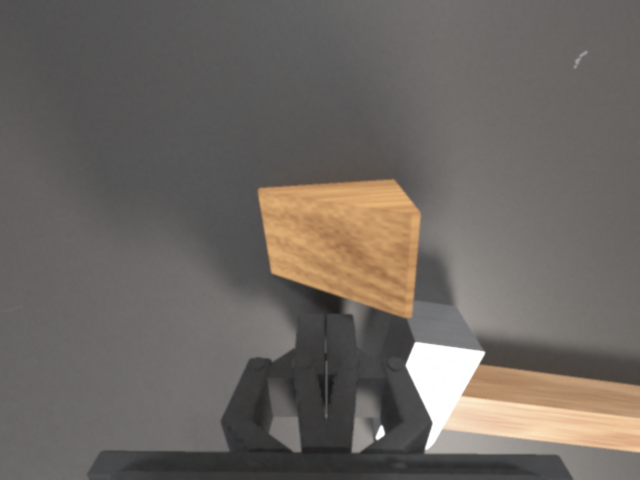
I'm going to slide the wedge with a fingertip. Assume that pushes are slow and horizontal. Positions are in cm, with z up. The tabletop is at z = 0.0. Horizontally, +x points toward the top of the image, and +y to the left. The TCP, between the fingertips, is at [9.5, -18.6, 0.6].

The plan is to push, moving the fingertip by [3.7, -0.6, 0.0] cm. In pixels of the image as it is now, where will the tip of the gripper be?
[342, 259]

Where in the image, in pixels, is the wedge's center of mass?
[348, 239]

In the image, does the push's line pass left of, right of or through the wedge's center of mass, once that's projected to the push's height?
Through it

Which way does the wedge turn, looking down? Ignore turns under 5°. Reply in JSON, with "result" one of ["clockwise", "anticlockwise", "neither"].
{"result": "neither"}

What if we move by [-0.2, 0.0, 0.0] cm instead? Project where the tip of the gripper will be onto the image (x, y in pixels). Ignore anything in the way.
[325, 338]
